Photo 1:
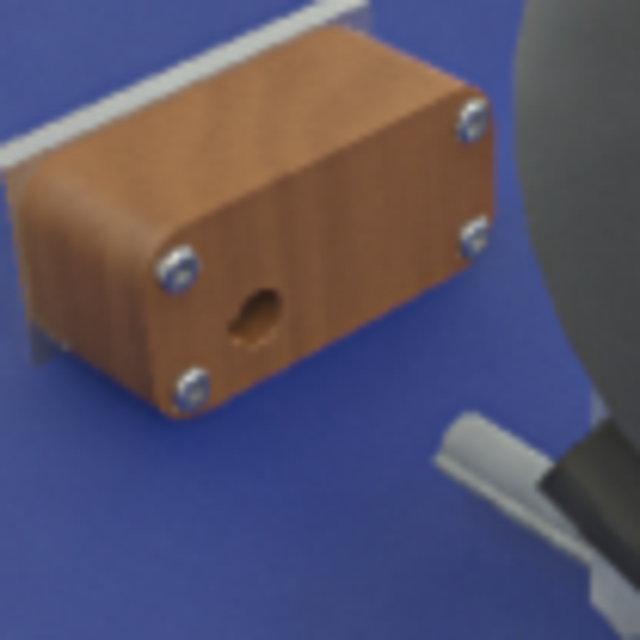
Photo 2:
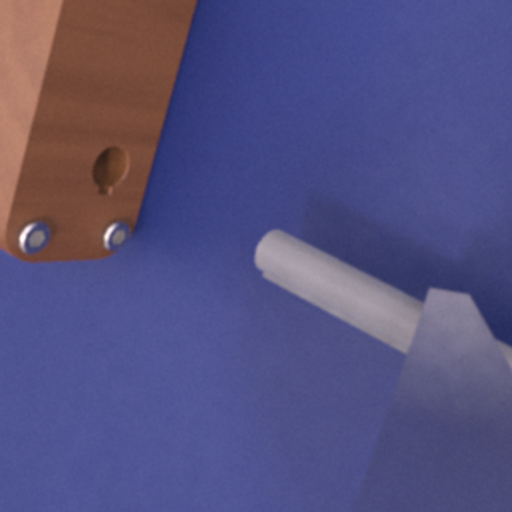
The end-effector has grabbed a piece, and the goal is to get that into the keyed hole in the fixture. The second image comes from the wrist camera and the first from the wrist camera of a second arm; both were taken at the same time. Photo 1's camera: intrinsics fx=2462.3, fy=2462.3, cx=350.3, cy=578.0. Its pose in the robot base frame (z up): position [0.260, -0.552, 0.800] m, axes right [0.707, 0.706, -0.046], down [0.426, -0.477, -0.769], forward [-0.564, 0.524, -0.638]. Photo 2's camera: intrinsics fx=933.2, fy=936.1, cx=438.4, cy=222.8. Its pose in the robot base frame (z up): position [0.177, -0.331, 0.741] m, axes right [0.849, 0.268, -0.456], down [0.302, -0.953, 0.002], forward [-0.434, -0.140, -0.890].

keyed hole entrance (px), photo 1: (259, 318)
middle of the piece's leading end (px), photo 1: (460, 439)
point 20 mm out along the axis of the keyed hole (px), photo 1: (355, 375)
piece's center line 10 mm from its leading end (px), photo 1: (513, 473)
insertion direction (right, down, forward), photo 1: [-0.67, -0.45, 0.59]
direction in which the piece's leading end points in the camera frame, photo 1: [-0.65, -0.47, 0.60]
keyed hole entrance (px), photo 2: (111, 167)
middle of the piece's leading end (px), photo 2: (268, 248)
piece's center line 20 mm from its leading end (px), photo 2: (359, 296)
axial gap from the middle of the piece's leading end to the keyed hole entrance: 41 mm
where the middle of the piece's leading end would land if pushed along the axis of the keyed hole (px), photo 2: (107, 171)
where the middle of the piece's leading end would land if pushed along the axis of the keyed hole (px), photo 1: (254, 316)
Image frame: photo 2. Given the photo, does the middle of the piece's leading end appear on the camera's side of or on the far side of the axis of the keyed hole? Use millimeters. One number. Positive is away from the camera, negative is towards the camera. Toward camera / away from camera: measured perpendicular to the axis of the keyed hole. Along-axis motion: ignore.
0
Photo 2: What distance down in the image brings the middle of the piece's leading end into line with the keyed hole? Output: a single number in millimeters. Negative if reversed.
-1
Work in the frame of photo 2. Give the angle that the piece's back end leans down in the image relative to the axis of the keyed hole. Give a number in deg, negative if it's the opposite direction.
2
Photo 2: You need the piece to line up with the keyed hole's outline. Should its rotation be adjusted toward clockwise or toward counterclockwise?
It should be adjusted toward clockwise.
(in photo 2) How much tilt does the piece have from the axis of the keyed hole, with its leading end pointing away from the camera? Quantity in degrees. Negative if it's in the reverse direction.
-1
